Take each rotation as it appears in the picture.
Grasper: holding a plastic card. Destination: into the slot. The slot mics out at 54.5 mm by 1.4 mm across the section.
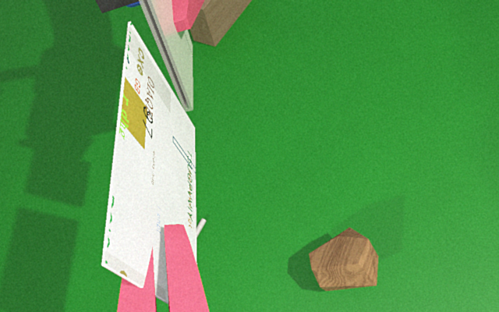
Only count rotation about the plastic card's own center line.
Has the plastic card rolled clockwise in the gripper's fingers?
No
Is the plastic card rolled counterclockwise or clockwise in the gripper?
Counterclockwise
